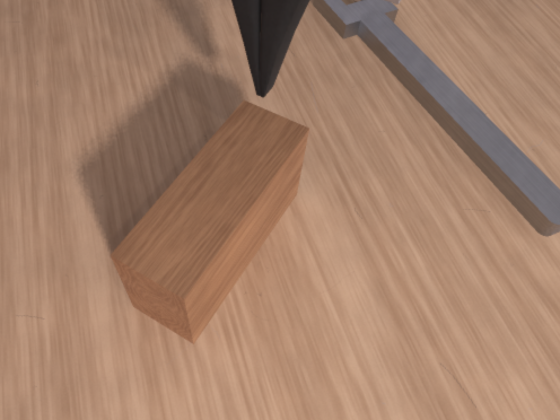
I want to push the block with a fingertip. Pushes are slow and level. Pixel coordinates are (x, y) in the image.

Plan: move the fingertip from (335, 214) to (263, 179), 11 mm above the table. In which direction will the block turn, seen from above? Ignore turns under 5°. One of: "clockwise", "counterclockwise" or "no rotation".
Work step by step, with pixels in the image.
In the image, it goes mostly left.
The center of mass is at (219, 219). Projected to the push's height, it's at (220, 238).
The push's line passes above the center of mass.
Pushing left, above the center of mass, turns it counterclockwise.
Answer: counterclockwise
